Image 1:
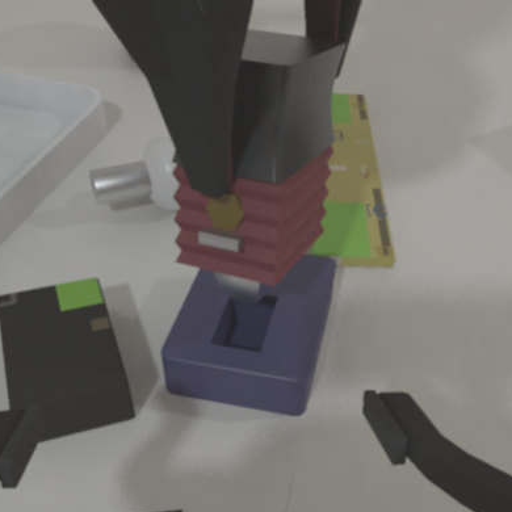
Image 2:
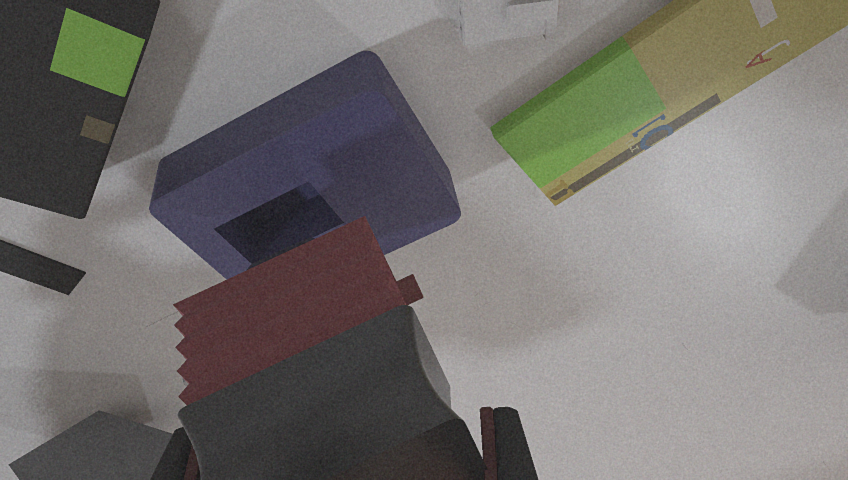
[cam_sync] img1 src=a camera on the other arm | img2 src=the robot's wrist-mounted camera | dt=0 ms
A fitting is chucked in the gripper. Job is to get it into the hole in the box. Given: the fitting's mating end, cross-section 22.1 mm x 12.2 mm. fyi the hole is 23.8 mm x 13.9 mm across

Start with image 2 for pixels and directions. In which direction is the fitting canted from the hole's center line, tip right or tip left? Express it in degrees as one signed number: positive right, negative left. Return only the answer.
-9
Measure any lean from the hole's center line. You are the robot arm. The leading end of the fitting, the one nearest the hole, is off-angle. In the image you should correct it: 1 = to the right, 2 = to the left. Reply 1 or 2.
1
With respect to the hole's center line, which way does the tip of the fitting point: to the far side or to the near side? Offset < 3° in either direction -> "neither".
far side
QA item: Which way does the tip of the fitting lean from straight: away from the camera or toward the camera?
The tip leans 7° away from the camera.
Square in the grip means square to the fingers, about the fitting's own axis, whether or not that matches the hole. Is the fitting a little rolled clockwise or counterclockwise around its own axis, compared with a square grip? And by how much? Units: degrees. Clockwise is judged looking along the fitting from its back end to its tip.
counterclockwise, 10°
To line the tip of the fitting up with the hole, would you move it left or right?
left
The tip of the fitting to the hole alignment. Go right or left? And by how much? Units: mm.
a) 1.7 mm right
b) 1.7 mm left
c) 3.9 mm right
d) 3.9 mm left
b
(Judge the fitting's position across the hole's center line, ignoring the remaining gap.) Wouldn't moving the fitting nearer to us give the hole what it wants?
Yes
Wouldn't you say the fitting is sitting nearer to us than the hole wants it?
No
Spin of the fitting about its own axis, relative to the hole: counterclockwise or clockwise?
clockwise
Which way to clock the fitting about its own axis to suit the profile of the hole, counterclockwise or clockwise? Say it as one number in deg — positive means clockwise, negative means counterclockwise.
-10
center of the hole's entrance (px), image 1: (245, 319)
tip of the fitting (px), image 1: (252, 291)
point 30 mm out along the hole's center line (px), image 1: (245, 228)
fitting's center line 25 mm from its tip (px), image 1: (256, 201)
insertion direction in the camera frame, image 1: [-0.03, 0.66, 0.75]
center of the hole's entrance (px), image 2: (279, 225)
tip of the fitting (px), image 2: (287, 261)
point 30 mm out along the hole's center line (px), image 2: (278, 337)
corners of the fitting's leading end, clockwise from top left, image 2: (251, 263), (308, 237), (322, 260), (267, 285)
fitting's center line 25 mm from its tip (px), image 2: (310, 348)
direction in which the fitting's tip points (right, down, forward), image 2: [-0.32, -0.60, 0.74]
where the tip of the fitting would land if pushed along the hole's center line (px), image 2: (287, 229)
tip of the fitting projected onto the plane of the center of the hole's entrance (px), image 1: (252, 318)
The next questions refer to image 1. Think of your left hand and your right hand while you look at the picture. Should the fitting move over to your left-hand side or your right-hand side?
It should move over to the left-hand side.
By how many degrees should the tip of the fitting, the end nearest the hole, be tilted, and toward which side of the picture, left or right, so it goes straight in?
2° to the right
